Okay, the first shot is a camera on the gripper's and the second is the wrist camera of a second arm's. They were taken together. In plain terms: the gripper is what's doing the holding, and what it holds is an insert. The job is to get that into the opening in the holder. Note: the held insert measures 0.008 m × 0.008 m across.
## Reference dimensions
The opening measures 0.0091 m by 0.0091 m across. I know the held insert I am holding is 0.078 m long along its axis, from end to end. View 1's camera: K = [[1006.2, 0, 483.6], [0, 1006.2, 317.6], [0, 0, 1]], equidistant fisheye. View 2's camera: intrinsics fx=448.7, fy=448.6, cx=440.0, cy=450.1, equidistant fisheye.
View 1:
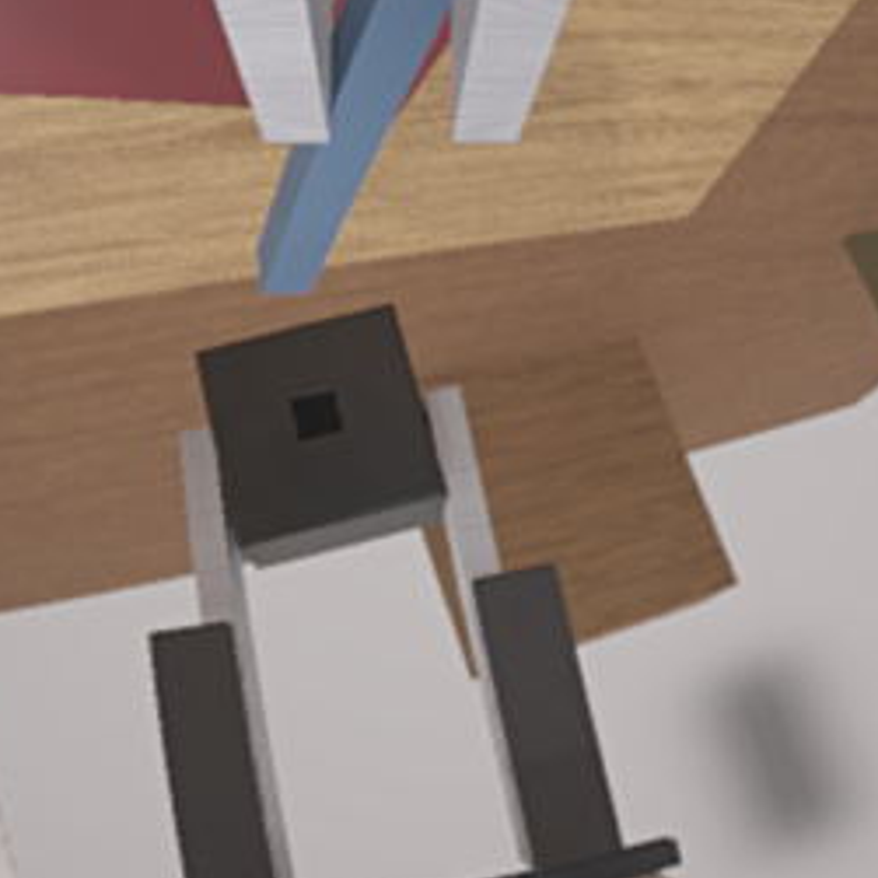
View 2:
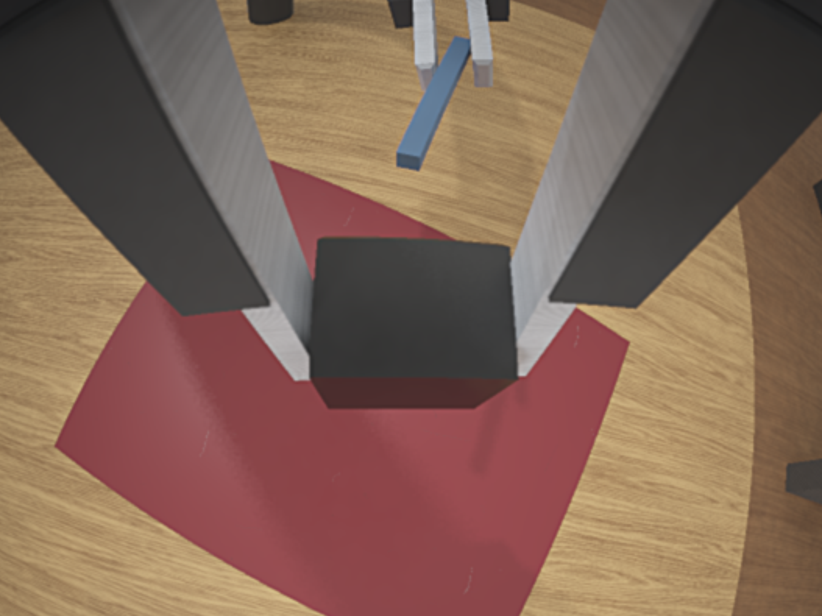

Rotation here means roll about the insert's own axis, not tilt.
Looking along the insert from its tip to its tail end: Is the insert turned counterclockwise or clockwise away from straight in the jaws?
Clockwise

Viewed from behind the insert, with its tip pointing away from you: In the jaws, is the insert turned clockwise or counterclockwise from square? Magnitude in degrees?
Counterclockwise, 10°

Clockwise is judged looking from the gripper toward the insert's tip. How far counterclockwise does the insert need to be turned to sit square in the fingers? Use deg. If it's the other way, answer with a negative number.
-10
